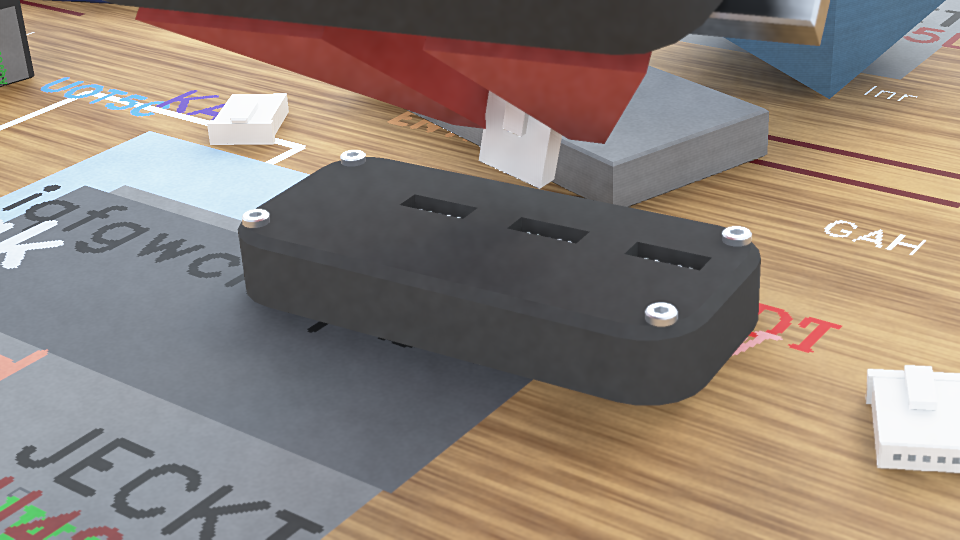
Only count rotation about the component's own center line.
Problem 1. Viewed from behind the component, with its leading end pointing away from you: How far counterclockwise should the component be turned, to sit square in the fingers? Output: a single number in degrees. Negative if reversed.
10
